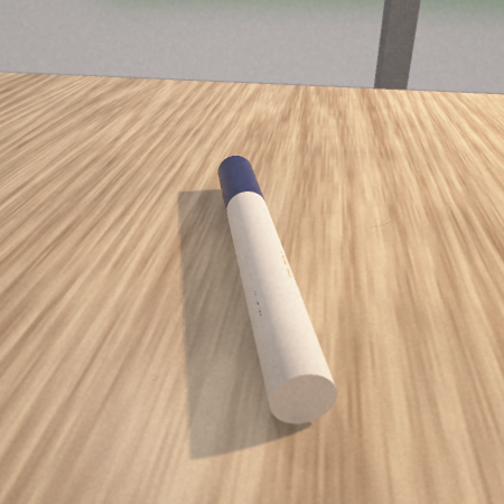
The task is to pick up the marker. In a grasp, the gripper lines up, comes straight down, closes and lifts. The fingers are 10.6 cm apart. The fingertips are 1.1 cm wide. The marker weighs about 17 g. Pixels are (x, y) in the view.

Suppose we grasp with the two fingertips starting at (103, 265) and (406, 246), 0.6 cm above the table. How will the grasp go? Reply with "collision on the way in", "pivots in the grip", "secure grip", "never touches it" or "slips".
secure grip
